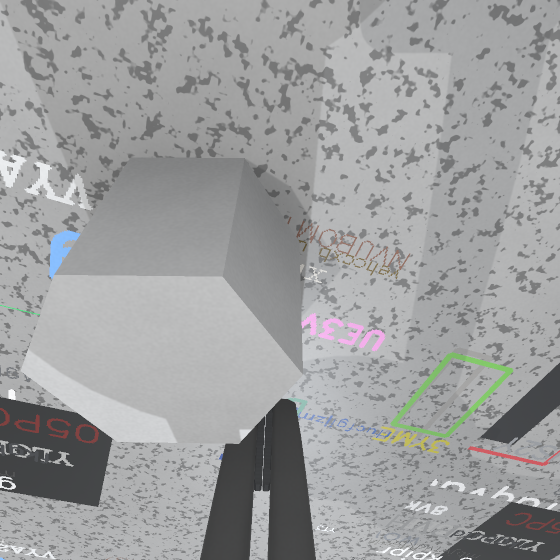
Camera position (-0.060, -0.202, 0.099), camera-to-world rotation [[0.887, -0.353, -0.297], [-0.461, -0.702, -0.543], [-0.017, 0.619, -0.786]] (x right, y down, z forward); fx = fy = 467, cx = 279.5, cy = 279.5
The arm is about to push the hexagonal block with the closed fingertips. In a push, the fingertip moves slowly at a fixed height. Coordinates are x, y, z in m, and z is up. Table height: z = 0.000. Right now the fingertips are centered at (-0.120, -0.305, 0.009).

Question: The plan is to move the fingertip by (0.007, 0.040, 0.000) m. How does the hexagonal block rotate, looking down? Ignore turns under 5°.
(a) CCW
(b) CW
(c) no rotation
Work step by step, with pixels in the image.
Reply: The push goes from (266, 401) to (217, 306).
In the image, it goes mostly up.
The center of mass is at (182, 295). Projected to the push's height, it's at (192, 261).
The push's line passes through the center of mass.
Pushing up, through the center of mass, slides it with almost no turn.
Answer: c
